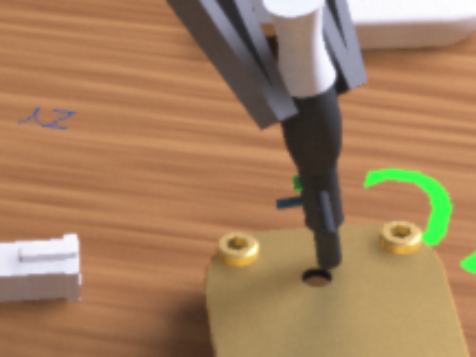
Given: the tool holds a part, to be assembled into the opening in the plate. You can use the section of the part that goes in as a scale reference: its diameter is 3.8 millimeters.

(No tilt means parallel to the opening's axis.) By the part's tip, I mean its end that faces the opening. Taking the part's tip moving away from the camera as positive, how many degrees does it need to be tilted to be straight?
-7°
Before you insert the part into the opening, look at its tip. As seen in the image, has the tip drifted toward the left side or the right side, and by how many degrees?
The right side, 6 degrees
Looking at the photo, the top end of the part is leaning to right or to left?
left
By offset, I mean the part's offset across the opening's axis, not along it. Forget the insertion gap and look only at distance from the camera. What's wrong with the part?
Too far from the camera.
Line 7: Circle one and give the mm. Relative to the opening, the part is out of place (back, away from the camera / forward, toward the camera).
Back, away from the camera, 2.9 mm
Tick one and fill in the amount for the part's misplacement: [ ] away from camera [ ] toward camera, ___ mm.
Away from camera, 2.9 mm
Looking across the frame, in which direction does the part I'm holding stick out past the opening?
To the right.
